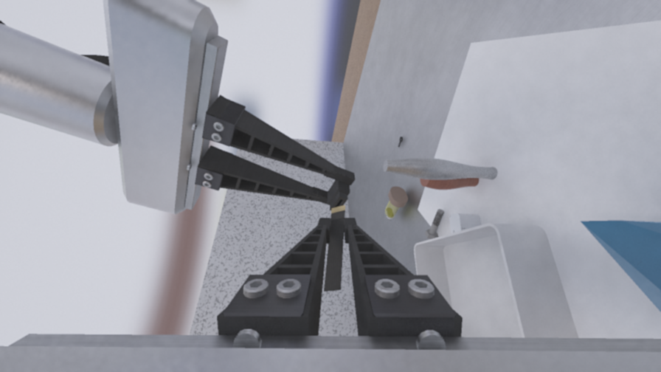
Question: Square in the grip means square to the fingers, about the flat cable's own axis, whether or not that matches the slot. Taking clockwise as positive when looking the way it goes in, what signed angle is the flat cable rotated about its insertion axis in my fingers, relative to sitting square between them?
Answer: -27°

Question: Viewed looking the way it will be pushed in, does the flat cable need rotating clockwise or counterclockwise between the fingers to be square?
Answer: clockwise

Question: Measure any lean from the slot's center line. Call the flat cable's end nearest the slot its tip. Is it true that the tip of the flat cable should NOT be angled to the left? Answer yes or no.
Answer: no

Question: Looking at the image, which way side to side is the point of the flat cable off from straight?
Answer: Right

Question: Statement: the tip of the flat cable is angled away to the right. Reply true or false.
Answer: true

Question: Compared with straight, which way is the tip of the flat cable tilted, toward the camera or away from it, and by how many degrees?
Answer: Toward the camera, 8°

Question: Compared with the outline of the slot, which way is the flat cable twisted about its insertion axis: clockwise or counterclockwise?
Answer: It's twisted clockwise.

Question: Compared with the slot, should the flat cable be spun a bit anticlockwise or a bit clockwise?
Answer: anticlockwise

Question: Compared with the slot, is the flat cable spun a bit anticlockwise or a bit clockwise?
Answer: clockwise

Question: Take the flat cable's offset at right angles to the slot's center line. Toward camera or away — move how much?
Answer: 12.2 mm away from the camera.

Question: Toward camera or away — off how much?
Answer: 12.2 mm toward the camera.
